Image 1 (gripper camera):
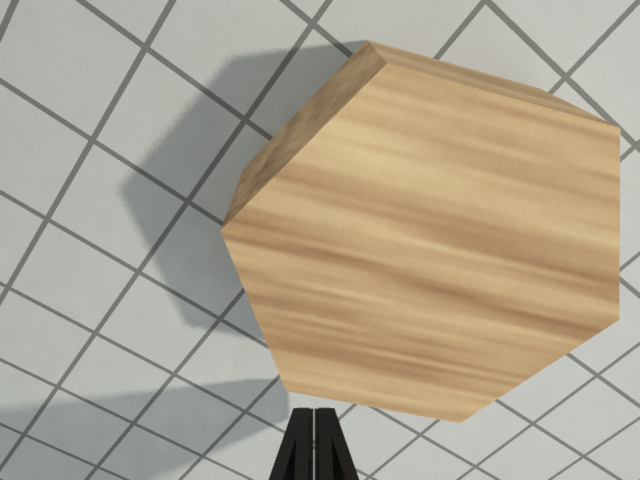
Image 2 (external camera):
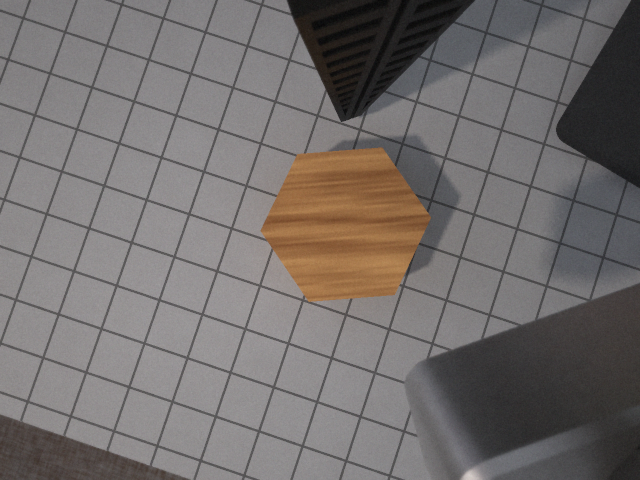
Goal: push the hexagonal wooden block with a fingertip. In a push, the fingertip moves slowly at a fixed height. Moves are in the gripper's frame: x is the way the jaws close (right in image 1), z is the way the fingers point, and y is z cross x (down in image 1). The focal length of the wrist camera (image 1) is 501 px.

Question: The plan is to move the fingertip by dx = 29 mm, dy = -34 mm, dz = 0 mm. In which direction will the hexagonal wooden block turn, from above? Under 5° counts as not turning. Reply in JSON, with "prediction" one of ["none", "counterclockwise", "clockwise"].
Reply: {"prediction": "counterclockwise"}

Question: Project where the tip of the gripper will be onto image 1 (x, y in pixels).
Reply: [437, 327]

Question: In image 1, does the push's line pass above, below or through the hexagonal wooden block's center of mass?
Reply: Below it

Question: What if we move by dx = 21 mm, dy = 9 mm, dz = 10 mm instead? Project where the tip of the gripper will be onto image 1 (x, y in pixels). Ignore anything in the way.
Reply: [386, 422]
